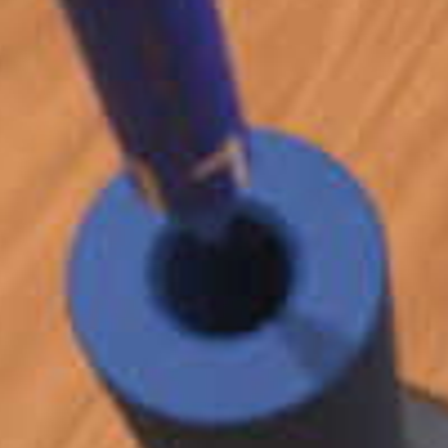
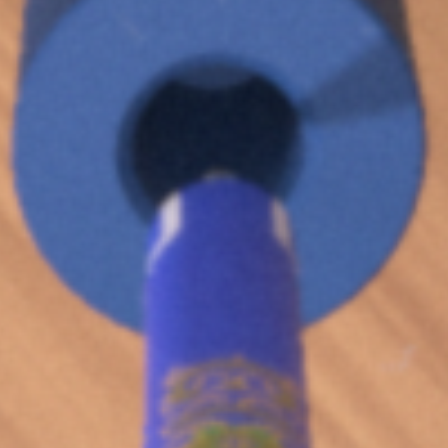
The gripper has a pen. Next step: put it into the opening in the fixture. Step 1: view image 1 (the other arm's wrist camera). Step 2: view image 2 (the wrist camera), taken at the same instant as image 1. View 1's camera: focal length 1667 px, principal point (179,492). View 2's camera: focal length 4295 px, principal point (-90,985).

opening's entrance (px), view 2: (218,153)
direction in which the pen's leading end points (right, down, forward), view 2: [0.05, -0.48, 0.88]
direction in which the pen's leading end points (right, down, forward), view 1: [0.16, 0.28, 0.95]
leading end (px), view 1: (217,249)
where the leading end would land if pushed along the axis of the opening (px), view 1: (224,269)
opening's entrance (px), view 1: (224,270)
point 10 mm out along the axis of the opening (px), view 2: (220,205)
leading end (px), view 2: (219,173)
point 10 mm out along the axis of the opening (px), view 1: (206,215)
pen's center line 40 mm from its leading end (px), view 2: (226,406)
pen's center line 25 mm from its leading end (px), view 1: (165,83)
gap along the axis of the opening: 4.0 mm
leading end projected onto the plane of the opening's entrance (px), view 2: (218,153)
